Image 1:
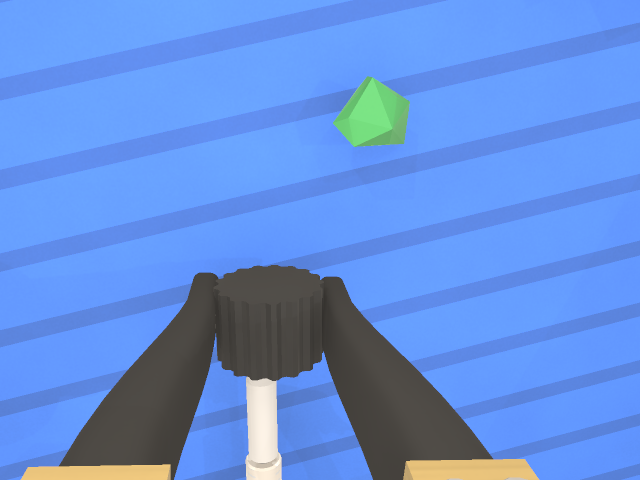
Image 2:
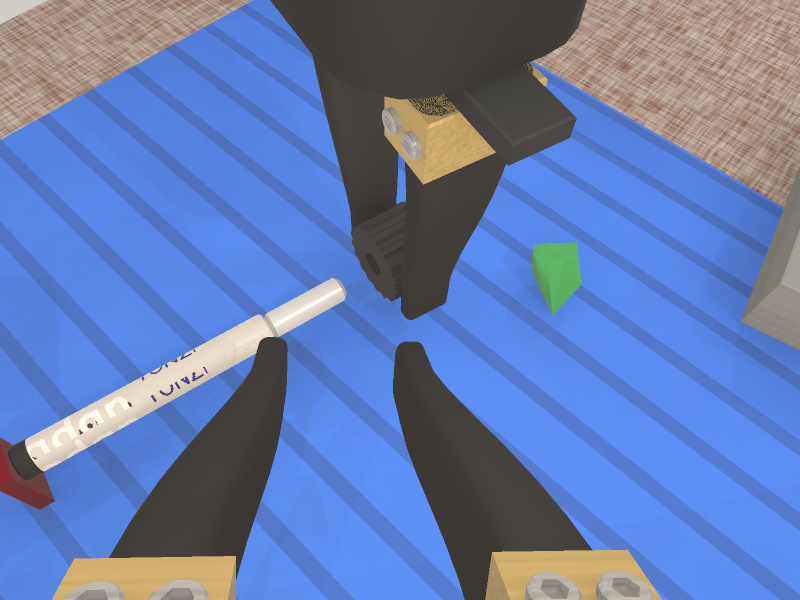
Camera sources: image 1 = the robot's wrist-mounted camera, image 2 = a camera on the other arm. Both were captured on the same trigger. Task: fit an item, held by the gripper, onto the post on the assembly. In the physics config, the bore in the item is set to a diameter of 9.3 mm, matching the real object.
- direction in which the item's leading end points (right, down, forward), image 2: [-0.82, 0.47, -0.31]
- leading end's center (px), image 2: [373, 264]
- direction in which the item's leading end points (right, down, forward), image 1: [-0.01, 0.96, 0.29]
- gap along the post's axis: 11.4 mm
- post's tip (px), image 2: [341, 287]
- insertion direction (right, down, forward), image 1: [-0.01, 0.96, 0.29]
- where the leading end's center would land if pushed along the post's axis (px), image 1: [271, 389]
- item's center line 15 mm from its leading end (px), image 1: [269, 302]
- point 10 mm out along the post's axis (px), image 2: [365, 274]
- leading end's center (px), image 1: [270, 352]
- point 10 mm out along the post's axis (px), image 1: [260, 343]

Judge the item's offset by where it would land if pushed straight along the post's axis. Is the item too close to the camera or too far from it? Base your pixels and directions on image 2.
Too close

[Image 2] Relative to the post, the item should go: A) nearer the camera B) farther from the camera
B
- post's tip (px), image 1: [261, 374]
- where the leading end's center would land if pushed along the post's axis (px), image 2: [345, 279]
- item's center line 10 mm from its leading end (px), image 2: [397, 251]
